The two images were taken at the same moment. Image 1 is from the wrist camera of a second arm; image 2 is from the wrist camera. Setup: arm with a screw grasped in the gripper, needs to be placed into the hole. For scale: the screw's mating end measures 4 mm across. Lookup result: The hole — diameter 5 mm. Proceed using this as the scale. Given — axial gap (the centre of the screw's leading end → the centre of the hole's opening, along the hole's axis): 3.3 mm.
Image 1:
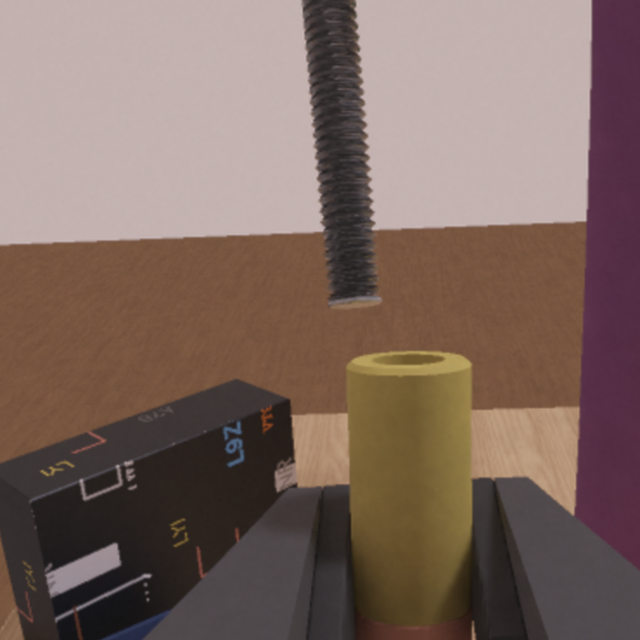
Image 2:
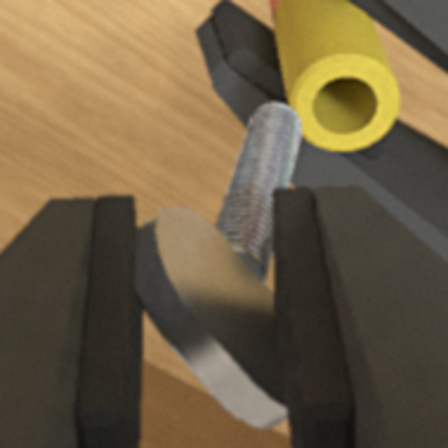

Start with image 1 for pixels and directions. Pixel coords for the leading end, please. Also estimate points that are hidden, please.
(355, 305)

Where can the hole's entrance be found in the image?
(408, 359)

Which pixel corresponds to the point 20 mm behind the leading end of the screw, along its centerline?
(330, 23)

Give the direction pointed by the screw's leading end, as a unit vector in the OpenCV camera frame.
[0.09, 1.00, 0.01]

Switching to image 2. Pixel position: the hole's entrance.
(345, 105)

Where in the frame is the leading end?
(276, 125)

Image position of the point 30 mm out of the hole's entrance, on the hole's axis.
(411, 342)

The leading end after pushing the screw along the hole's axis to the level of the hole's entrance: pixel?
(273, 106)

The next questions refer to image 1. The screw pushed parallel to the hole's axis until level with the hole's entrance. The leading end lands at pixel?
(356, 352)

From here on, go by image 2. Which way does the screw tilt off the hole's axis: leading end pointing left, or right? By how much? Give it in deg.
Right, 9 deg

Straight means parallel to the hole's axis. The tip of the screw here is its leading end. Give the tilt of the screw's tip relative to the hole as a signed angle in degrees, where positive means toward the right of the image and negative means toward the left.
+9°

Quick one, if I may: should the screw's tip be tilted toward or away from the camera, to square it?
Toward

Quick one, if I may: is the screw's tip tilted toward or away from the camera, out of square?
Away
